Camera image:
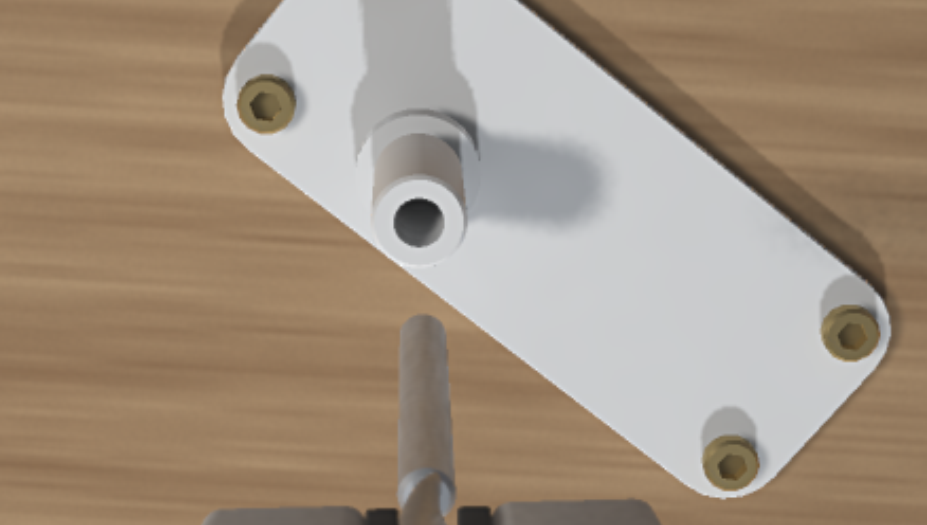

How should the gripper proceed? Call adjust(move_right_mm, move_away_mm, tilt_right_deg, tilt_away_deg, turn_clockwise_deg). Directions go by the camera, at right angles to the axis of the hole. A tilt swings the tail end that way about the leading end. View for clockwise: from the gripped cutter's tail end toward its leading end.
adjust(-0.1, 0.1, 0, 0, 0)
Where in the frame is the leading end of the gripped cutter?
(422, 334)
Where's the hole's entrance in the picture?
(419, 222)
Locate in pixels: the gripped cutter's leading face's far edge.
(423, 356)
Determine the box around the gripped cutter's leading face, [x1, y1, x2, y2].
[399, 312, 446, 356]
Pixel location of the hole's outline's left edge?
(393, 223)
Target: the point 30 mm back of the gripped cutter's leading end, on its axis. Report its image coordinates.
(426, 504)
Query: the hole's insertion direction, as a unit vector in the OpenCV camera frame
[0.00, -0.24, 0.97]
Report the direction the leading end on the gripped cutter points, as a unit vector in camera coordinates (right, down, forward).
[0.00, -0.24, 0.97]
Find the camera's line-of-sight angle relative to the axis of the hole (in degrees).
17°
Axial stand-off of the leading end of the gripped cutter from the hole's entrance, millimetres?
30.8 mm
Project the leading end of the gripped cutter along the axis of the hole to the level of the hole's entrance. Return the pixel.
(420, 222)
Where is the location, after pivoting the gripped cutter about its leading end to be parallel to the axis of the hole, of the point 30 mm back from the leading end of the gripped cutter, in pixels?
(426, 505)
